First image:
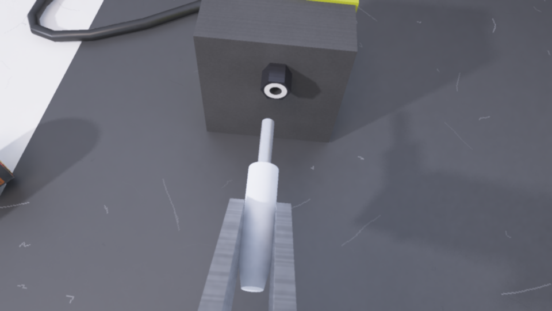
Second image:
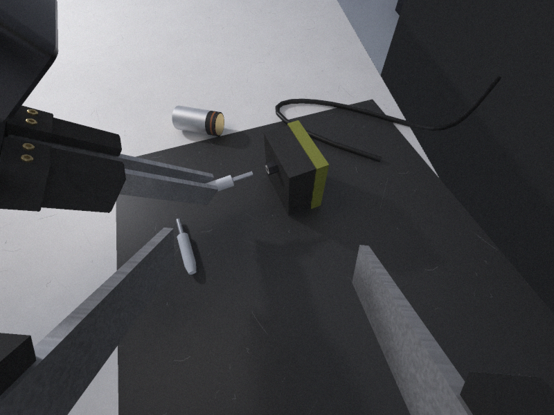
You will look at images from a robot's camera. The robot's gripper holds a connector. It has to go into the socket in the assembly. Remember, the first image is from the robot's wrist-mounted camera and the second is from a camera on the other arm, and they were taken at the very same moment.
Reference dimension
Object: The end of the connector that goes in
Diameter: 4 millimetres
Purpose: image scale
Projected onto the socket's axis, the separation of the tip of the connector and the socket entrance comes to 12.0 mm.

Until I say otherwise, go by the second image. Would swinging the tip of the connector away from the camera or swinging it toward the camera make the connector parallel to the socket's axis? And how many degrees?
Away, 1°

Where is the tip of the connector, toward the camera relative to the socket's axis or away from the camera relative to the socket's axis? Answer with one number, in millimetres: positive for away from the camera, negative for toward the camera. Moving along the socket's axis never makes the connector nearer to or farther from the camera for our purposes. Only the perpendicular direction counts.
1.6

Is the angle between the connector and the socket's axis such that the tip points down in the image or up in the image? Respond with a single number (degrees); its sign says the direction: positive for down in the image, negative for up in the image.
0

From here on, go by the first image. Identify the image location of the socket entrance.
[275, 90]

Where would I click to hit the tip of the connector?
[268, 120]

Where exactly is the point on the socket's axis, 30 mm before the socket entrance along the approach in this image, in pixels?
[268, 168]

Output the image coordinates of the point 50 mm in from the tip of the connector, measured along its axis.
[253, 274]

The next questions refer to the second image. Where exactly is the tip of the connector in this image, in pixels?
[253, 173]

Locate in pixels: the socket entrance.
[267, 169]

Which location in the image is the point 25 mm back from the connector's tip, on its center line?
[223, 183]

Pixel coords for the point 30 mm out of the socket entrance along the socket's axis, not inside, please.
[232, 180]

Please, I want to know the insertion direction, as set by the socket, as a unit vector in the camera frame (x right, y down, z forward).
[0.92, -0.33, 0.19]

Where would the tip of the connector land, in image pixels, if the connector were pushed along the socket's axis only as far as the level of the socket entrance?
[266, 168]

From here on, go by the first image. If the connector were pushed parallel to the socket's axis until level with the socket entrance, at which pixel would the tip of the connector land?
[271, 92]

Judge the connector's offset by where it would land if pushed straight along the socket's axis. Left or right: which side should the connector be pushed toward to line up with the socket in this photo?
right

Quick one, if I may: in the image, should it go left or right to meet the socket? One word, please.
right
